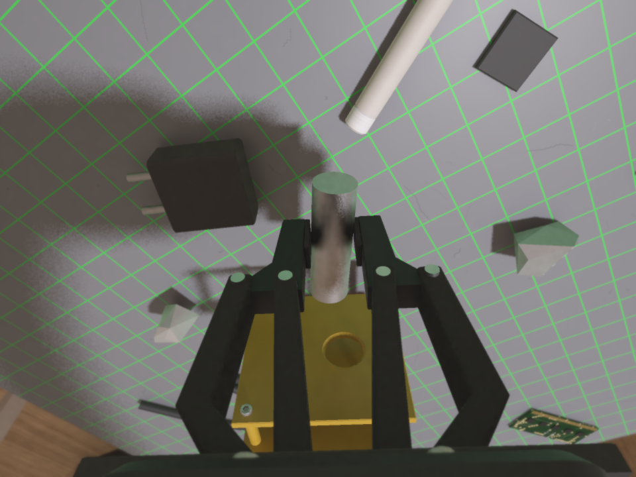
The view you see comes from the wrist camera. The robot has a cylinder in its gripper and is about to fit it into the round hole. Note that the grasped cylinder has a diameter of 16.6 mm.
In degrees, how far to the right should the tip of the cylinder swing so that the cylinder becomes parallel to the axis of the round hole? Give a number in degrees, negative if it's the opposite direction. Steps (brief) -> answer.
Tip at (328, 289)
50 mm back along its center line: (334, 190)
If it were straight, that would be at (323, 190)
The difference has a component of 11.5 px to the right
At about 2.75 px/mm, that's 11.5 / 2.75 = 4.2 mm
Its rear end leans asin(4.2 / 50) = 5° that way, so its tip points to the left
So: 5

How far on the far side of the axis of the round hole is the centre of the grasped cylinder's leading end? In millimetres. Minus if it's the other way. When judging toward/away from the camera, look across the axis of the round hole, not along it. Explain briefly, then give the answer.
Tip at (328, 289), round hole at (344, 349)
Gap along the axis ≈ 30.7 mm
Pushed straight in, it lands at (331, 335)
Its miss has a component of 14.4 px further from the camera
Scale that way ≈ 1.7 px/mm
Offset = 14.4 / 1.7 = 8.5 mm
So: 8.5

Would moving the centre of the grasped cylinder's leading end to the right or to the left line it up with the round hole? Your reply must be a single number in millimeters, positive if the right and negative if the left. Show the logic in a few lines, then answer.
Tip at (328, 289), round hole at (344, 349)
Gap along the axis ≈ 30.7 mm
Pushed straight in, it lands at (331, 335)
Its miss has a component of 11.9 px to the left
Scale that way ≈ 2.1 px/mm
Offset = 11.9 / 2.1 = 5.7 mm
So: 5.7
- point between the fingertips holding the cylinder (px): (331, 228)
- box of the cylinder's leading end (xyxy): [310, 276, 347, 303]
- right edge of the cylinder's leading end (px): (347, 290)
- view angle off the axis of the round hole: 38°
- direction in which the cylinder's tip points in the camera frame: [-0.03, 0.80, 0.60]
